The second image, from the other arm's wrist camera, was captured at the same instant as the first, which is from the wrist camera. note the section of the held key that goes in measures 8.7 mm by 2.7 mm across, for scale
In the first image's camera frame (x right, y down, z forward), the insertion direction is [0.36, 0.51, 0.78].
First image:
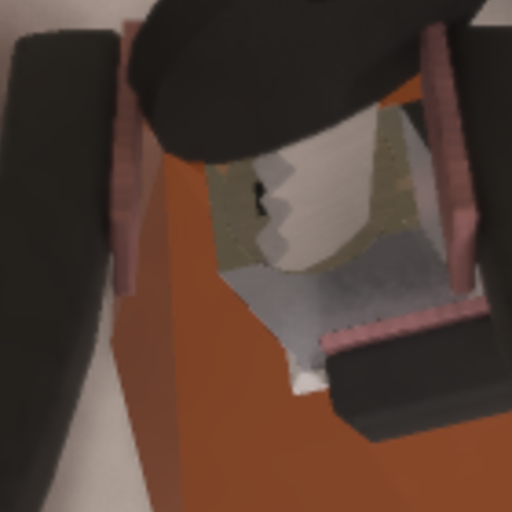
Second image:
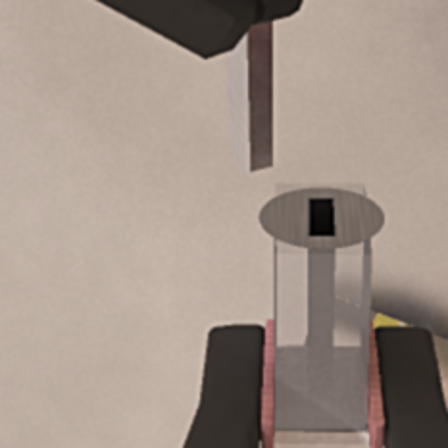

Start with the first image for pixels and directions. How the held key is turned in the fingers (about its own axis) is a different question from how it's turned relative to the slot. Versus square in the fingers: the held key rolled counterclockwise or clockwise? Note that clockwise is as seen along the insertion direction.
counterclockwise

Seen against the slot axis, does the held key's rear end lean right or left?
right

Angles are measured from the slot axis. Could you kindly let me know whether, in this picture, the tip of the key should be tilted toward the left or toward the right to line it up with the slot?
The tip should be tilted toward the right.

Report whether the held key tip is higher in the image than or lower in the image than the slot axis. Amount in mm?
lower, 8.2 mm

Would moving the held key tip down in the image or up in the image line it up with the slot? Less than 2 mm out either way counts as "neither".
up

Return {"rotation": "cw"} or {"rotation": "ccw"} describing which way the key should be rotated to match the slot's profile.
{"rotation": "cw"}

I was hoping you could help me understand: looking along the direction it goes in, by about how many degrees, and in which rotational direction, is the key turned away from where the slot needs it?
20.9° counterclockwise

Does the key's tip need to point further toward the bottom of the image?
No

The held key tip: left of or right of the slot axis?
right

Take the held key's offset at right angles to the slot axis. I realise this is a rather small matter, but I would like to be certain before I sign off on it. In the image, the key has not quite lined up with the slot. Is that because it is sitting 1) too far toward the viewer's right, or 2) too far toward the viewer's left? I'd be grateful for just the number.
1
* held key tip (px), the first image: (308, 248)
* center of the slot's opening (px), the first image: (309, 187)
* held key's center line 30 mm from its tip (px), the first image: (314, 64)
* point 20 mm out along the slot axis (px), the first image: (234, 88)
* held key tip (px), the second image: (249, 163)
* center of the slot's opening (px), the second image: (321, 217)
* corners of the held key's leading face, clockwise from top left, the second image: (234, 158), (256, 153), (264, 167), (241, 173)
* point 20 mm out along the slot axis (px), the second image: (323, 58)
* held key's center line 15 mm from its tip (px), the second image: (246, 61)
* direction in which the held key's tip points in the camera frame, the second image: [0.04, 0.71, 0.70]
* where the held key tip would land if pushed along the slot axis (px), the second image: (250, 220)
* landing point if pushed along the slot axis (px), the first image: (334, 281)
